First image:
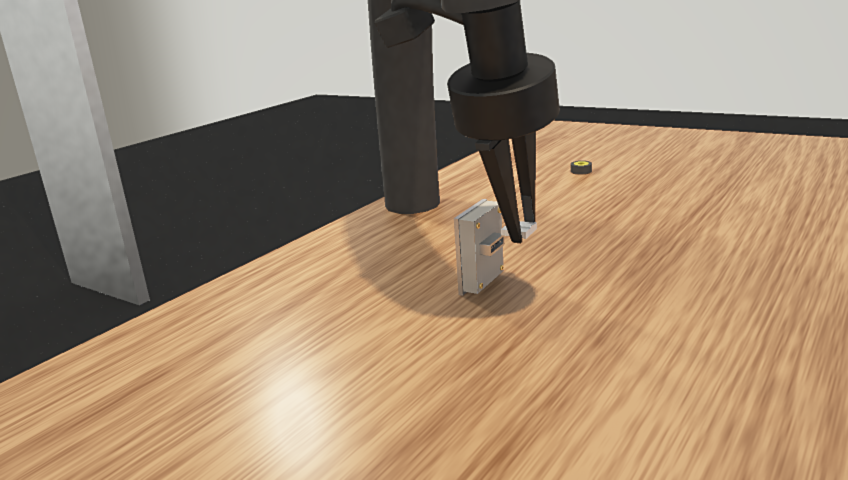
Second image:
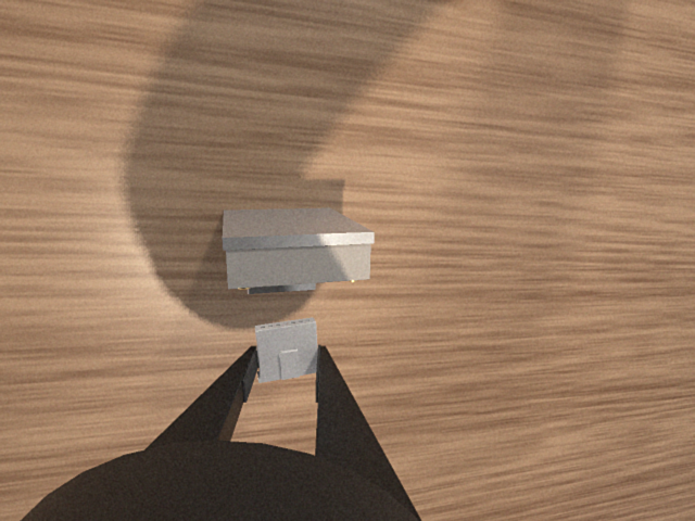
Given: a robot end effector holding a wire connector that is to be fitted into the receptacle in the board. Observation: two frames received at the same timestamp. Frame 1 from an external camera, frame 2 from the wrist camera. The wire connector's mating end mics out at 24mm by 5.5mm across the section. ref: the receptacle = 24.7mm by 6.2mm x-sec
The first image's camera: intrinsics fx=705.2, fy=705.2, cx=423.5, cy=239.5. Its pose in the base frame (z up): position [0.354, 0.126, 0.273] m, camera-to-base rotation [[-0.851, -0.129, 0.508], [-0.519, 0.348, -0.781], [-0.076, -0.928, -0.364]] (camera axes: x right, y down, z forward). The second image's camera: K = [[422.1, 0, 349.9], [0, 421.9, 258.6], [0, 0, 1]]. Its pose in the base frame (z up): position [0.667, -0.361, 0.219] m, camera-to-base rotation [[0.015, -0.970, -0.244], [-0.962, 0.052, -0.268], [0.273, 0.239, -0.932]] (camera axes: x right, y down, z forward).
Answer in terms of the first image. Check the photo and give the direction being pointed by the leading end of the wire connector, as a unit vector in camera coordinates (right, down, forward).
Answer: [-0.88, -0.12, 0.47]
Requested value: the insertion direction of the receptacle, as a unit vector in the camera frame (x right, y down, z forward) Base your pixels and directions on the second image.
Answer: [0.02, -0.97, -0.24]
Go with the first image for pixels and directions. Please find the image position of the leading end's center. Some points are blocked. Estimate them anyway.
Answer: (506, 227)
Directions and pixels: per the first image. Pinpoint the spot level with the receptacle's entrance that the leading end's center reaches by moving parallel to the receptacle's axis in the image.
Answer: (496, 226)
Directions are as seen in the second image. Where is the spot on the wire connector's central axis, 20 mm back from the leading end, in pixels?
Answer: (289, 368)
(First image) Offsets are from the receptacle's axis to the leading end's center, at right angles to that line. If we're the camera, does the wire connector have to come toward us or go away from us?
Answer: away from us
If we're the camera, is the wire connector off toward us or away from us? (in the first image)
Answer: toward us
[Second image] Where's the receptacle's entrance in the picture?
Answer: (281, 288)
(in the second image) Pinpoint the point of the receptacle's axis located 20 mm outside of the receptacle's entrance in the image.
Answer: (282, 330)
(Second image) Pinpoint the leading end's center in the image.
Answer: (285, 323)
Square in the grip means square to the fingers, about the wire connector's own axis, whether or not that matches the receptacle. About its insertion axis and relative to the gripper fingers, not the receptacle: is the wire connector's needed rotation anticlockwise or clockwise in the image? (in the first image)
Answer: anticlockwise
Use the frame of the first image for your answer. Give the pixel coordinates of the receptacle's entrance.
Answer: (497, 244)
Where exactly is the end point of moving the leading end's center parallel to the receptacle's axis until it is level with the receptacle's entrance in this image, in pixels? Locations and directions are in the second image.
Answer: (285, 301)
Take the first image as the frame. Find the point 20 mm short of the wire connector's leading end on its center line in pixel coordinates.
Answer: (528, 230)
